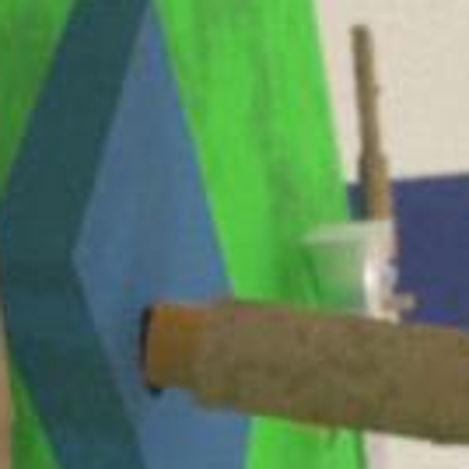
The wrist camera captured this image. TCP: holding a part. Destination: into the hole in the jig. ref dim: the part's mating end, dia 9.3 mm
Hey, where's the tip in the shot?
(155, 341)

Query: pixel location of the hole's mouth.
(152, 352)

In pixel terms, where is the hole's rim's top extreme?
(148, 305)

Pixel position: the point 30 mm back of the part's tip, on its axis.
(433, 383)

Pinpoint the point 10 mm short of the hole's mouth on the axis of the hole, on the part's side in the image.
(243, 345)

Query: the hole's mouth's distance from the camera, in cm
16.1 cm

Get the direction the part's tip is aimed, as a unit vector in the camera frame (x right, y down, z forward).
[-0.99, -0.15, -0.02]

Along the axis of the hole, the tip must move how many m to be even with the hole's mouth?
0.0012 m

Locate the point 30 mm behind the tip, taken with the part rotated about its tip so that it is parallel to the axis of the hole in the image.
(434, 318)

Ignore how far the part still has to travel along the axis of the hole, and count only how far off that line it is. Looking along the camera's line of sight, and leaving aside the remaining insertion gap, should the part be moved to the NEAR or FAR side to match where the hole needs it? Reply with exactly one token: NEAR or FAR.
FAR

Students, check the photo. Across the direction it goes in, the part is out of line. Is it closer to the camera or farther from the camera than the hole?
Closer

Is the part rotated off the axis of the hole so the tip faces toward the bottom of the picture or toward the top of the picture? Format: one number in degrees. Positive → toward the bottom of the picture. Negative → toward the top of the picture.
-13

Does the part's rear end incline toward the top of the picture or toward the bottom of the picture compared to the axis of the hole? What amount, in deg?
Down, 13°

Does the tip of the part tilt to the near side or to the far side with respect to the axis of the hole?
Near side

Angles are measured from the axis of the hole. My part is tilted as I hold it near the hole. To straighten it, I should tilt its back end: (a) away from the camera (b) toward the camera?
b
